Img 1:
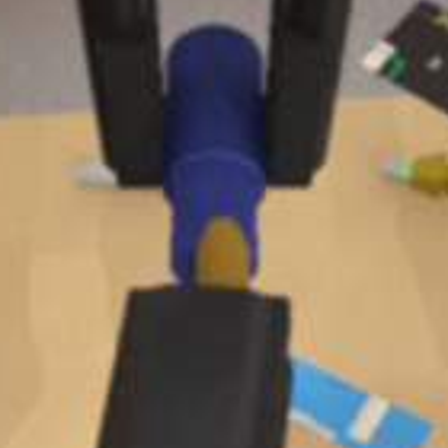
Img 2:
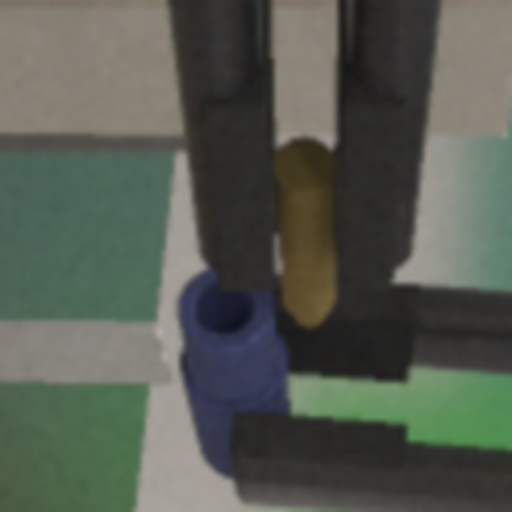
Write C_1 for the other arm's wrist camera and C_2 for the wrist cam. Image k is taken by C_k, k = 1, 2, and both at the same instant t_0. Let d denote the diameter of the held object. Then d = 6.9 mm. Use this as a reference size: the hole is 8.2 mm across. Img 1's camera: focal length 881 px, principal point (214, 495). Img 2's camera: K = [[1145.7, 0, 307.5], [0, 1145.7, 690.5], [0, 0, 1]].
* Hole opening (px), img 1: (214, 268)
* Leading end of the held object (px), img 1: (222, 226)
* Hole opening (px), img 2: (224, 306)
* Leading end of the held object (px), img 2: (309, 312)
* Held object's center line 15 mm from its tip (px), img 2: (307, 244)
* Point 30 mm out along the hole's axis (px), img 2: (199, 155)
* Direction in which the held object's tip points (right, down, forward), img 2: [0.02, 0.23, 0.97]
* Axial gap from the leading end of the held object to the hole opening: 1.7 mm
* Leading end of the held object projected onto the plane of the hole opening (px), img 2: (309, 319)
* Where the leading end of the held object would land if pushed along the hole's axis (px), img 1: (222, 216)
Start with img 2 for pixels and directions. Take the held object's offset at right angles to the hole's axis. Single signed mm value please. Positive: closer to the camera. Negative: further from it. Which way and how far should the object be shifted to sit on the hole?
-3.4
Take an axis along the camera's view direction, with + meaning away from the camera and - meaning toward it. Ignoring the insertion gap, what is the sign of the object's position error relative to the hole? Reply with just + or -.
-
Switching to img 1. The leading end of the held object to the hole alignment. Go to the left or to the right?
Left
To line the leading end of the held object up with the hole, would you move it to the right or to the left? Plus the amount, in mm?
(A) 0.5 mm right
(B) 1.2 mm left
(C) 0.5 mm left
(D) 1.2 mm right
B
